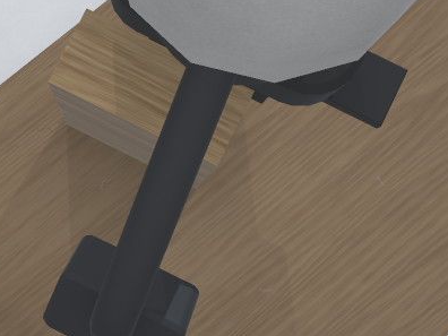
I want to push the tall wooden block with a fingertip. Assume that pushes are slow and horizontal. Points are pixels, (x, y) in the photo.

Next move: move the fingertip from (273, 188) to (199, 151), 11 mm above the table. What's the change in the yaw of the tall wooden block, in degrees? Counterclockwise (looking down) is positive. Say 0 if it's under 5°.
0
